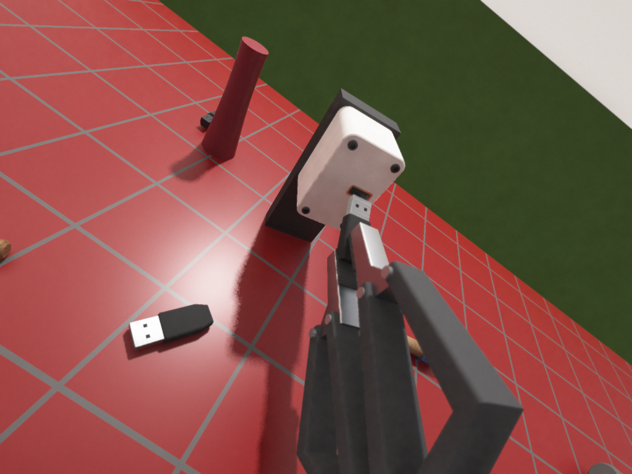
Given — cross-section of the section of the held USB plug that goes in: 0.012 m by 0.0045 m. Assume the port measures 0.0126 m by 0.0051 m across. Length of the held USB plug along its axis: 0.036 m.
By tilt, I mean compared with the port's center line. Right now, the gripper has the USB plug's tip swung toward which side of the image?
Right
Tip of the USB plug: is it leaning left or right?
Right.
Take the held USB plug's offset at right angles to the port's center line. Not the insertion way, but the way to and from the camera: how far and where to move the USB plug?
1 mm farther from the camera
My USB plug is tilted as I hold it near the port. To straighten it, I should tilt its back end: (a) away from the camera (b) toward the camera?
b
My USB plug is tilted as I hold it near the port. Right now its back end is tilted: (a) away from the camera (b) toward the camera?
a
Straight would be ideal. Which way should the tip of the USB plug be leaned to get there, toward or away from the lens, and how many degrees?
Away from the lens, 18°
